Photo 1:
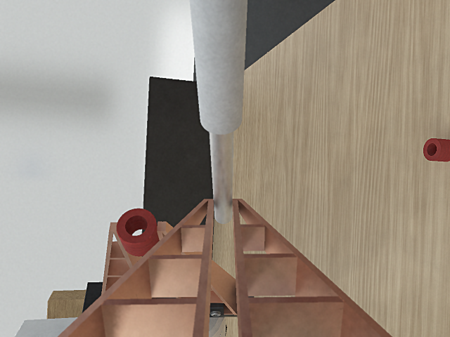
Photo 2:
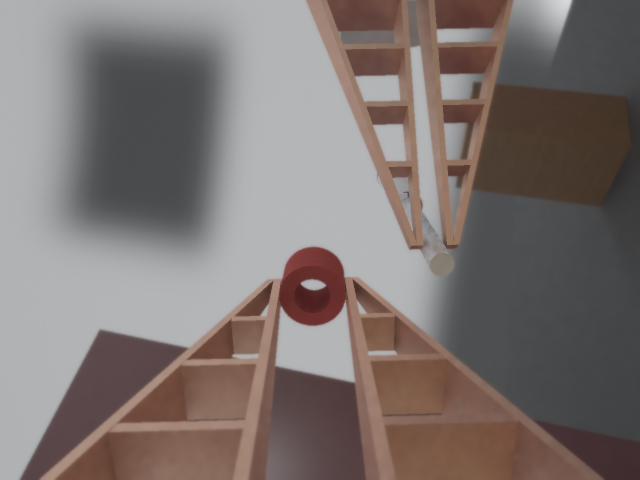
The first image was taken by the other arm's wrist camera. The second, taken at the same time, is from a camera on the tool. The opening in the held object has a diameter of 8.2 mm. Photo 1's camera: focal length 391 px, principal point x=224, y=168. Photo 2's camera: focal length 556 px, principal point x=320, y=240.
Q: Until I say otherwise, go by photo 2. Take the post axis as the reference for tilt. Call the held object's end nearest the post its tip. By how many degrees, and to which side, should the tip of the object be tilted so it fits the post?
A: 2° to the left

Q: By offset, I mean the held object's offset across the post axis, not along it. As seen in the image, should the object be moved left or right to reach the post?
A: Right
